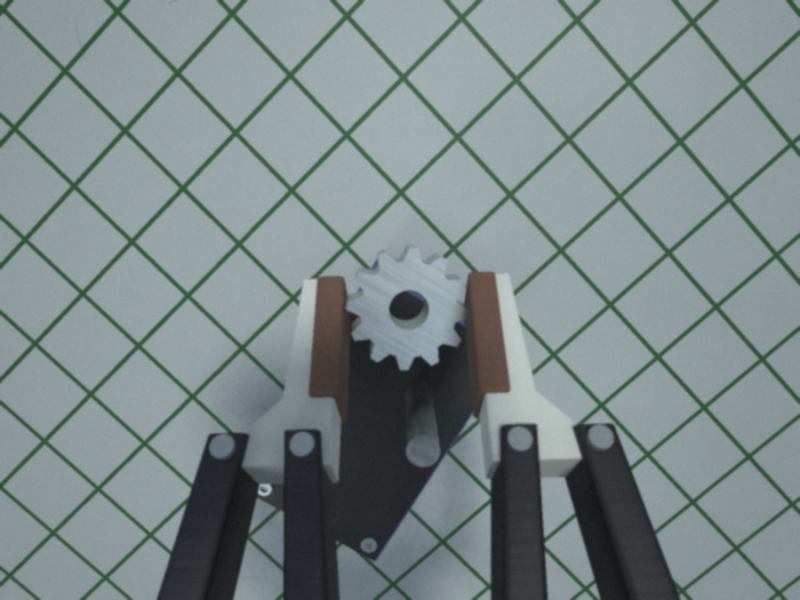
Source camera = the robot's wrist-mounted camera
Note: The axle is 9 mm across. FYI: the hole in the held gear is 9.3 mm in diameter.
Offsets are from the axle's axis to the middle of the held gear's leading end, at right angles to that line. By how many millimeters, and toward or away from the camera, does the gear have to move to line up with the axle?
40.8 mm away from the camera.
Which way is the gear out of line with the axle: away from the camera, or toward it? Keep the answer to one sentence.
It is out of line toward the camera.
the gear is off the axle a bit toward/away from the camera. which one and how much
toward, 40.8 mm
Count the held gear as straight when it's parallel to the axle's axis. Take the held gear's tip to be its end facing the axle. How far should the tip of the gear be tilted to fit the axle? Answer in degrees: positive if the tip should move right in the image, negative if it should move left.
+5°
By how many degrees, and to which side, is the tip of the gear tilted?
5° to the left
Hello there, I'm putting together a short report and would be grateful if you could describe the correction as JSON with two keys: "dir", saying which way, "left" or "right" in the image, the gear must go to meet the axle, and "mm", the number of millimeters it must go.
{"dir": "right", "mm": 2.3}
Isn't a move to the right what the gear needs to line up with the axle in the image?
Yes
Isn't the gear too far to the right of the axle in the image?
No
